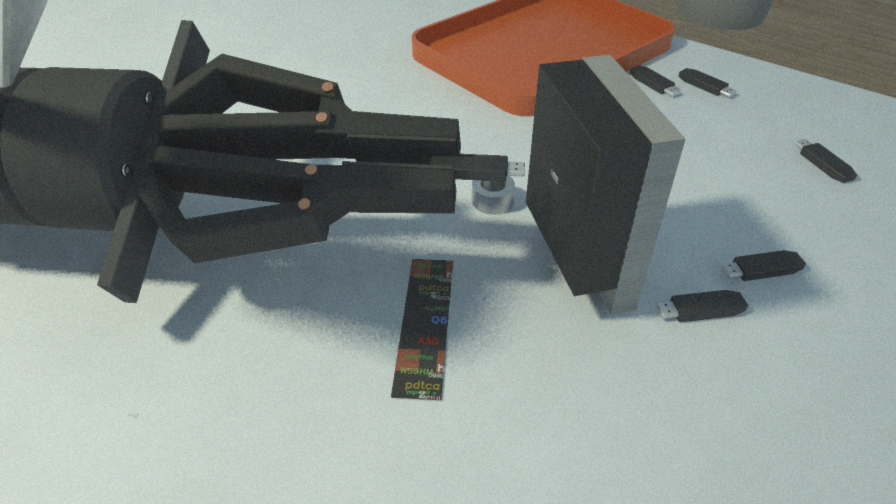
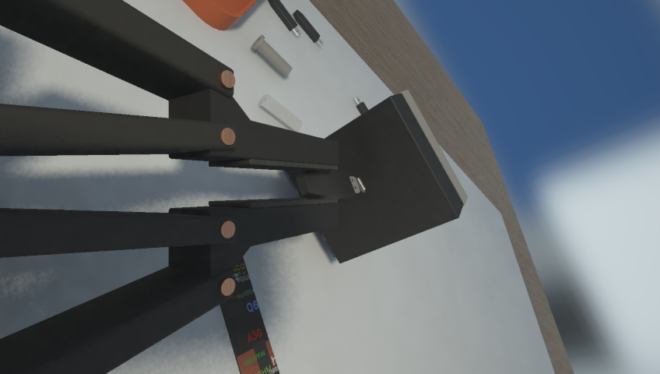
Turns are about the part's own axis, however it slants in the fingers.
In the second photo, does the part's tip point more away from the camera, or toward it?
away
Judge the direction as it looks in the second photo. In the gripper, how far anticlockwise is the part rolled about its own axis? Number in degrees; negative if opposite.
24.1
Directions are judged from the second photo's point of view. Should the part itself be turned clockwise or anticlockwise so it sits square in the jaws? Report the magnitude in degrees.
clockwise, 24.1 degrees
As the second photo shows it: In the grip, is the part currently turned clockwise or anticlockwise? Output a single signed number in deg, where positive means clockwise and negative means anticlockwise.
-24.1
